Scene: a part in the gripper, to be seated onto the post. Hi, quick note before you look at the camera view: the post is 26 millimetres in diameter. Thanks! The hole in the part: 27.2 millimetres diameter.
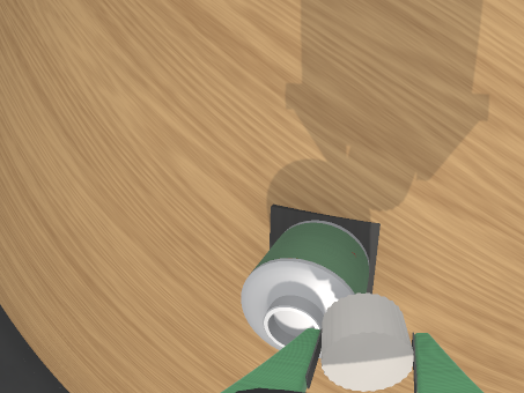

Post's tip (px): (291, 330)
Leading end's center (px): (363, 324)
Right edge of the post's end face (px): (319, 339)
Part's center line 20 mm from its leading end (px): (367, 358)
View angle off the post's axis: 42 degrees
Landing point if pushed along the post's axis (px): (364, 317)
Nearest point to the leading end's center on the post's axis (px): (289, 336)
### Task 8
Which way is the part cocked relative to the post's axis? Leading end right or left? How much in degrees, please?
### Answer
Left, 9 degrees
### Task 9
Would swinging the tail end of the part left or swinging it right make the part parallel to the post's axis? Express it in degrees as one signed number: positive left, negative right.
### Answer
9
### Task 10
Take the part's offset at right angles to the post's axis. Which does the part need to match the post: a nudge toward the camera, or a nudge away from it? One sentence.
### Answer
It needs a nudge away from the camera.
